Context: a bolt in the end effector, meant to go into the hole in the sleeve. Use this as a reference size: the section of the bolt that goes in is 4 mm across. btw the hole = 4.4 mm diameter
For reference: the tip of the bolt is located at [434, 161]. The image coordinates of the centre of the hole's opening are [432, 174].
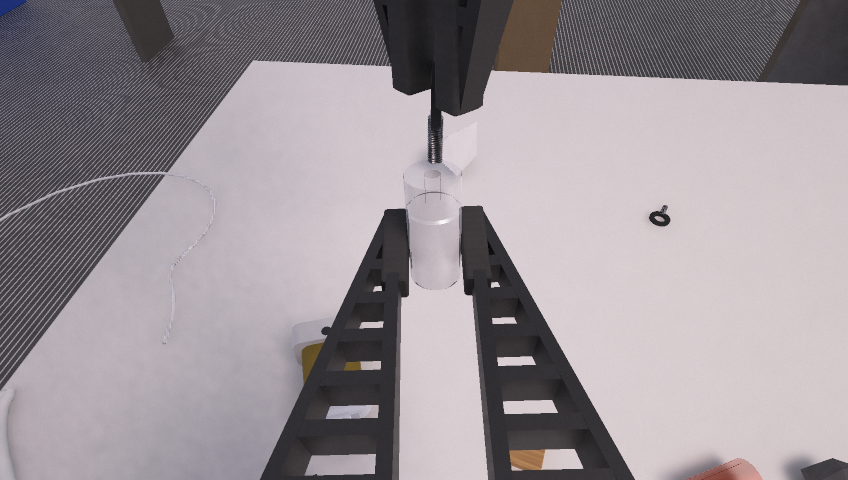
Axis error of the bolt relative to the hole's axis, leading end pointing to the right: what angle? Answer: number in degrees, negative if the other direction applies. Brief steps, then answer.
Leading end at [434, 161]
10 mm back along its center line: [435, 126]
If it were straight, that would be at [433, 126]
The difference has a component of 1.6 px to the right
At about 3.97 px/mm, that's 1.6 / 3.97 = 0.4 mm
Its rear end leans asin(0.4 / 10) = 2° that way, so its leading end points to the left
Answer: -2
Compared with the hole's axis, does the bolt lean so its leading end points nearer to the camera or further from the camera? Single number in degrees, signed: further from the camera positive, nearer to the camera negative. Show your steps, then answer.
Leading end at [434, 161]
10 mm back along its center line: [435, 126]
If it were straight, that would be at [433, 126]
The difference has a component of 0.1 px further from the camera
At about 1.75 px/mm, that's 0.1 / 1.75 = 0.1 mm
Its rear end leans asin(0.1 / 10) = 1° that way, so its leading end points nearer to the camera
Answer: -1
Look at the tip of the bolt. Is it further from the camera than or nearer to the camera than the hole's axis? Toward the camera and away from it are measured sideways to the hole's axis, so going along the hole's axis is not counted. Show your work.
Leading end at [434, 161], hole at [432, 174]
Gap along the axis ≈ 2.3 mm
Pushed straight in, it lands at [435, 168]
Its miss has a component of 5.2 px further from the camera
Scale that way ≈ 1.93 px/mm
Offset = 5.2 / 1.93 = 2.7 mm
Answer: further
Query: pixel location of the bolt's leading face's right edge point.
[442, 161]
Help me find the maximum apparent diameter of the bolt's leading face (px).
15 px
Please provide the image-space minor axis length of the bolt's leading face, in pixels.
7 px
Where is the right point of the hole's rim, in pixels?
[440, 173]
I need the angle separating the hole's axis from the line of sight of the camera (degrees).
59°
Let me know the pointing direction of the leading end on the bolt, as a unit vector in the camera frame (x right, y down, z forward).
[0.00, 0.78, 0.62]
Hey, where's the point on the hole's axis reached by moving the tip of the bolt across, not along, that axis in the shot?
[432, 166]
